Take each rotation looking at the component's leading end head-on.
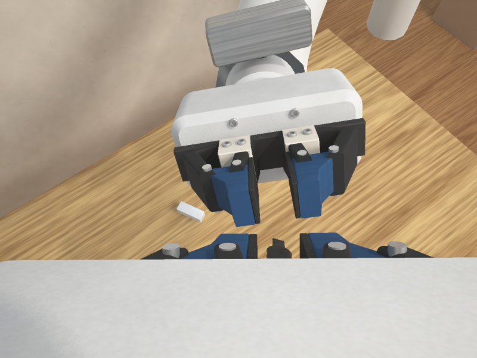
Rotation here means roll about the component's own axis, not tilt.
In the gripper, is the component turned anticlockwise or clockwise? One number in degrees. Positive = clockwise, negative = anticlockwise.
-17
